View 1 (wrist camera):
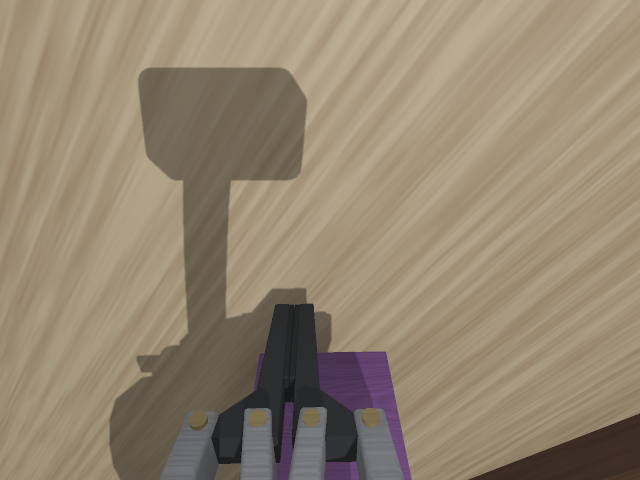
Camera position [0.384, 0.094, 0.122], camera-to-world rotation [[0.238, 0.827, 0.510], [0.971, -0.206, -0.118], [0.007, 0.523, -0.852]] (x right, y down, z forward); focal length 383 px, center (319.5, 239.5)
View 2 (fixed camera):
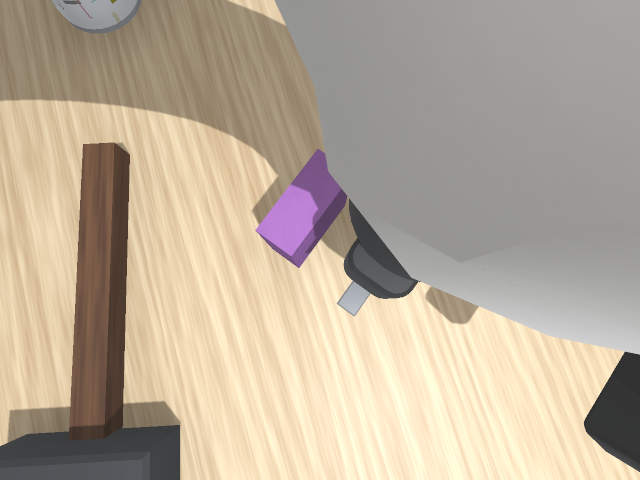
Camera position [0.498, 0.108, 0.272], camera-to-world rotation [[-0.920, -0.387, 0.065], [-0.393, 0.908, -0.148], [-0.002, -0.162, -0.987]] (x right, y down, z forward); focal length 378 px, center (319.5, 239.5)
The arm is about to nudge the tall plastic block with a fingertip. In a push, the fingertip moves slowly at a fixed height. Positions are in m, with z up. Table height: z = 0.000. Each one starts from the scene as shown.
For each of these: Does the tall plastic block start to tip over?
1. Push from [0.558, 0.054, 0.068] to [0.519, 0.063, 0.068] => Yes
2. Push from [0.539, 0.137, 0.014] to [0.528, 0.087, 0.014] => No
